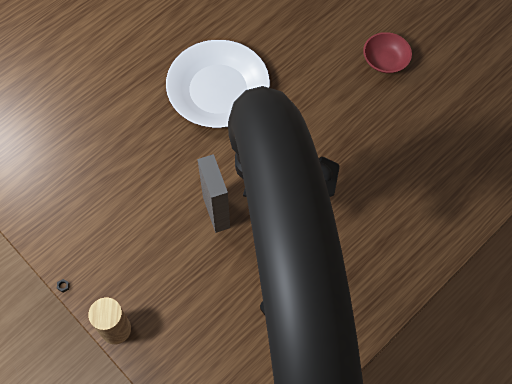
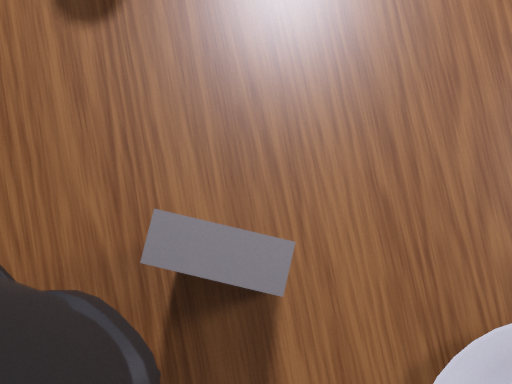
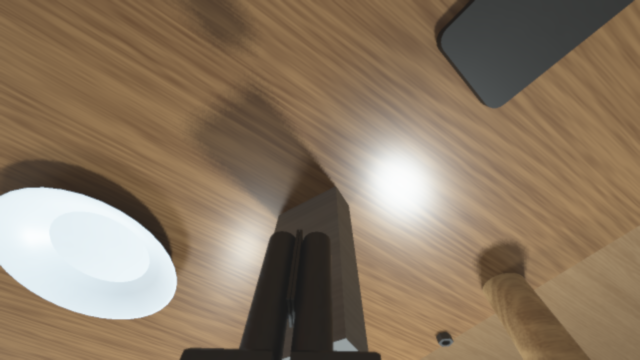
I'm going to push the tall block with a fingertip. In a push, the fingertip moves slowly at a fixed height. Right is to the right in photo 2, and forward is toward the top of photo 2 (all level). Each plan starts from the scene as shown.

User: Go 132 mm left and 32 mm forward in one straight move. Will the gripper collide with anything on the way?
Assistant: No

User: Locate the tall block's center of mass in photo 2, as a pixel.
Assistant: [224, 256]

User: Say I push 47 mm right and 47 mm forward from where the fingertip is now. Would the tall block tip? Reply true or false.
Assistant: true

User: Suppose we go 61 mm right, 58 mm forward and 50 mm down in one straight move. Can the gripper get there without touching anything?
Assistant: No.
